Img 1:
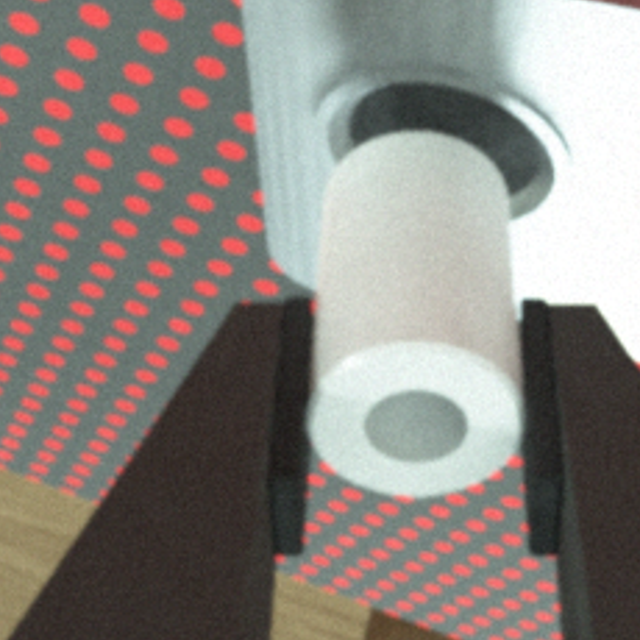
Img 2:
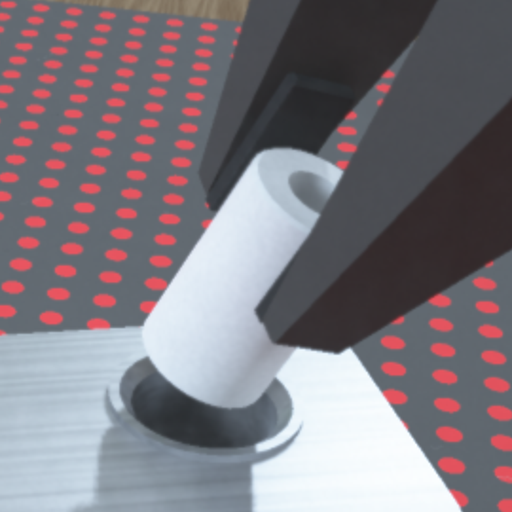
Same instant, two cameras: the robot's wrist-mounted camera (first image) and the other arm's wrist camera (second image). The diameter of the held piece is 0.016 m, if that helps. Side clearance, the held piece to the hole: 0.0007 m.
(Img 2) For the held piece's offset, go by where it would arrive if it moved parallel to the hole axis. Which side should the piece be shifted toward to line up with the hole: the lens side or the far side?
the lens side

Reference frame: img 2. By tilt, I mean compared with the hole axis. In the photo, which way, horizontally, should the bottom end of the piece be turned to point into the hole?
Right

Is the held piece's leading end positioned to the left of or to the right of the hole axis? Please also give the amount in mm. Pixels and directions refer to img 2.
left, 1.0 mm

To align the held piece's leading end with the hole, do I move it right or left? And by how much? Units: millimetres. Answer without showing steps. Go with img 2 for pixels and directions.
right, 1.0 mm

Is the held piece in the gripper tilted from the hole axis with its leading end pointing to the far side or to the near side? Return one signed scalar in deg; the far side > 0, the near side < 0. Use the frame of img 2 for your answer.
4
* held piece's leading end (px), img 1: (416, 207)
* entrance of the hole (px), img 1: (440, 158)
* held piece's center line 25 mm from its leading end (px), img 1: (416, 415)
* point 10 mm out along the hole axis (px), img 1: (414, 252)
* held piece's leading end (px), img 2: (203, 357)
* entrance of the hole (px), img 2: (205, 396)
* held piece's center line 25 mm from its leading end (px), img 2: (314, 202)
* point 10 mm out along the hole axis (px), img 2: (216, 326)
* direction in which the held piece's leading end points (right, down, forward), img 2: [-0.35, 0.68, 0.64]
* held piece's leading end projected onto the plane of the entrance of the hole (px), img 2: (197, 392)
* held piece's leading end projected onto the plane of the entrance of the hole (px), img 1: (429, 161)

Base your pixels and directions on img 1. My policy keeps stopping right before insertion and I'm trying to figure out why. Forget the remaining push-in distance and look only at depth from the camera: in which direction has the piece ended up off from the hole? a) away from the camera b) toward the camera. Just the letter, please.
a
